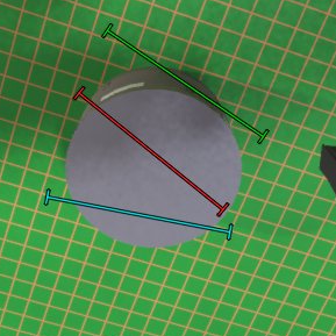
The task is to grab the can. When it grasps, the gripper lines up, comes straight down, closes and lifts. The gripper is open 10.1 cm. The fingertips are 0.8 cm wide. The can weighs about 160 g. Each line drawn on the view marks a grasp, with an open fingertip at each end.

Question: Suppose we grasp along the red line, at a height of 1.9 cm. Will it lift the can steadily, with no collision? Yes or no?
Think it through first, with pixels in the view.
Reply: Open fingertips: [79, 93] and [223, 209]
Way in: clear.
The fingers overlap it by 1.6 cm from their tips.
Width at the pads: 8.4 cm
Once gripped, the pads press on it head-on.
Weight: about 160 g
Center of mass: [153, 153], 0.2 cm horizontally from the middle of where it's gripped
The pads can hold that.
Answer: Yes
